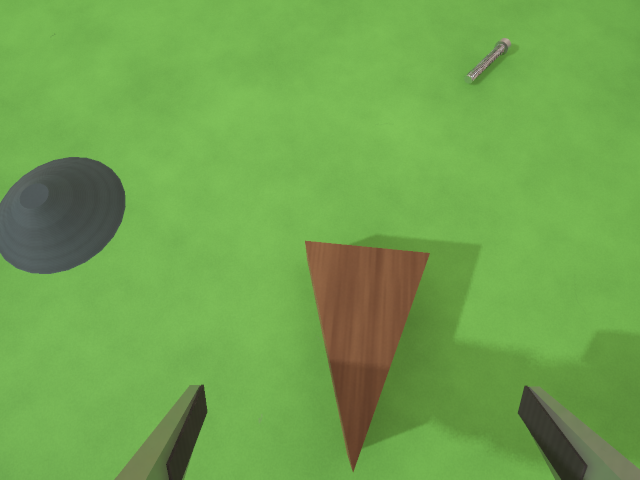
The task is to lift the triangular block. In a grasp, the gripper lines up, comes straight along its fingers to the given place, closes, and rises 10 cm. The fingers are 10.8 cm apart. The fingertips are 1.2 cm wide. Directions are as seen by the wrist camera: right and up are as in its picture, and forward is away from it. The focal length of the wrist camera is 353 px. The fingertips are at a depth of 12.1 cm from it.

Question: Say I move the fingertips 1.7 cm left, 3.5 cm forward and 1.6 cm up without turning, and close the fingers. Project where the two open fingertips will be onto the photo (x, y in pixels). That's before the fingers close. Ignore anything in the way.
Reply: (193, 326) and (438, 327)

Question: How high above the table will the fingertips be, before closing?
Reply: 2.0 cm

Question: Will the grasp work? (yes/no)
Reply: yes

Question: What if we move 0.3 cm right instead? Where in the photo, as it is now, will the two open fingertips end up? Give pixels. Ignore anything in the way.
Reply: (215, 398) and (529, 399)
